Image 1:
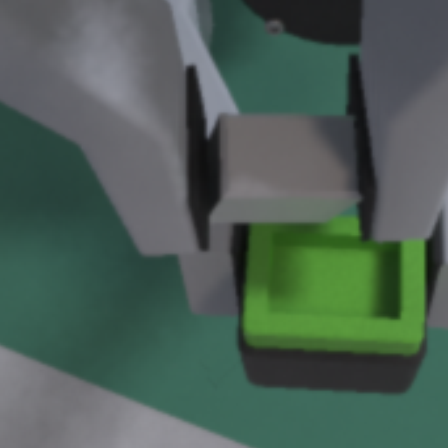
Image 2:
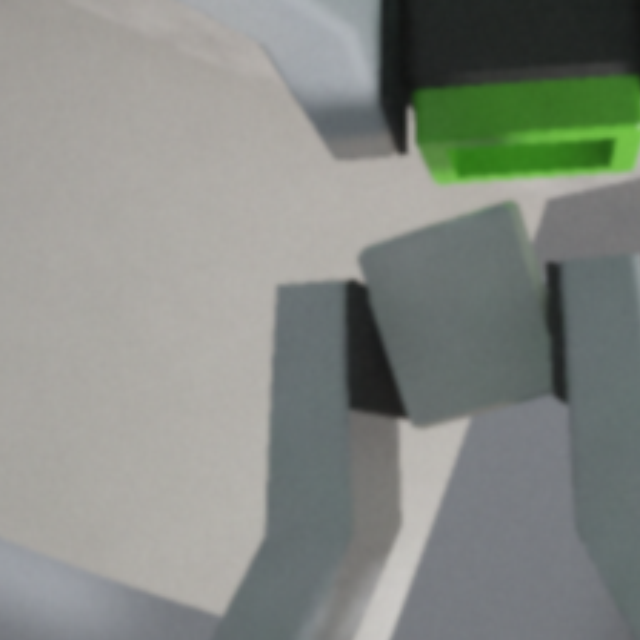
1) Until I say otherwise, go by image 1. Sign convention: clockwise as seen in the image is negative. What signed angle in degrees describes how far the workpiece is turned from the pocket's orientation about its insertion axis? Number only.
7
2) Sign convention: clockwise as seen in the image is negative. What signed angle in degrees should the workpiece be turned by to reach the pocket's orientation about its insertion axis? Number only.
-7
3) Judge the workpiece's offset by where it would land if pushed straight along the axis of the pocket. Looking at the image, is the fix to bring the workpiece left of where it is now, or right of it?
The fix is to bring it right.
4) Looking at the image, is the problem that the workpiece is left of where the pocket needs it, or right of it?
It's left of it.
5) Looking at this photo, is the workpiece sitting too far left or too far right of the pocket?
It's sitting too far left.
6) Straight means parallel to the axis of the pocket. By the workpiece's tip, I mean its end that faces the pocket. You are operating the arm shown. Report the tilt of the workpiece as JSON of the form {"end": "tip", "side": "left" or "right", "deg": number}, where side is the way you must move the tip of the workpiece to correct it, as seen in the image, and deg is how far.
{"end": "tip", "side": "right", "deg": 12}
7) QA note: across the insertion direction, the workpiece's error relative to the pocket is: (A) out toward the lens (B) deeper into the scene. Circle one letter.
B
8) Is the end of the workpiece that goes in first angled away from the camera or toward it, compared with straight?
away
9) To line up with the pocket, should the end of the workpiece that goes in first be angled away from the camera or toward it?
toward
